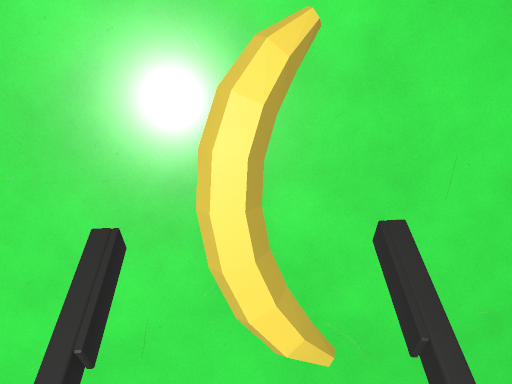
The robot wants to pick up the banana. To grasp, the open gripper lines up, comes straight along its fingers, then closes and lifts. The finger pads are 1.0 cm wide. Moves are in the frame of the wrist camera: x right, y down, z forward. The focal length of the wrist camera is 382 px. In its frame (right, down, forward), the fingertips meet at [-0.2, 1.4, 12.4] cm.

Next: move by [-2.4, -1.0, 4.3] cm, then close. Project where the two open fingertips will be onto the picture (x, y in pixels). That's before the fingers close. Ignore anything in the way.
[103, 202] and [290, 197]

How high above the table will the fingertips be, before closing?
0.9 cm

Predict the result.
It's held firmly, and lifts cleanly.
